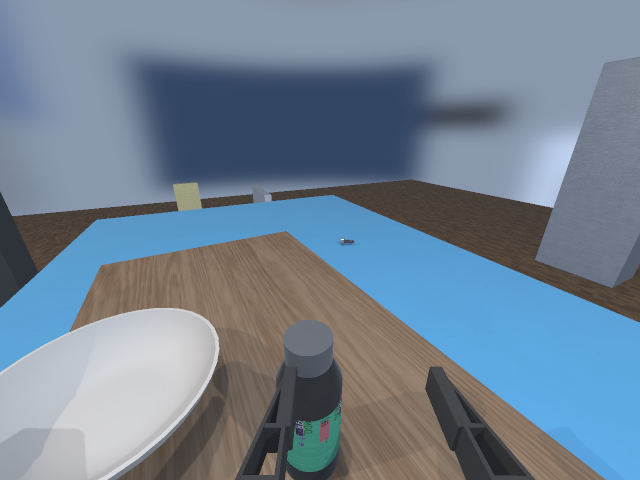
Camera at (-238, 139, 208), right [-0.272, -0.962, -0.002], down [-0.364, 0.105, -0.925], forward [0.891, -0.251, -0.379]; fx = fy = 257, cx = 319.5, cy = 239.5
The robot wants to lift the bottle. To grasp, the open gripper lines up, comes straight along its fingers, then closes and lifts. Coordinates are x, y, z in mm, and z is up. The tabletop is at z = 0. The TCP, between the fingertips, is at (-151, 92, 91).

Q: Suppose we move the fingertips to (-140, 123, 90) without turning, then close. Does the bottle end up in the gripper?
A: No

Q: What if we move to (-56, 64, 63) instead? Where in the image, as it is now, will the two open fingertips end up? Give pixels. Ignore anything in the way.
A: (308, 305) and (381, 305)

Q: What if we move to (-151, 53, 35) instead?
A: (360, 426) and (465, 426)
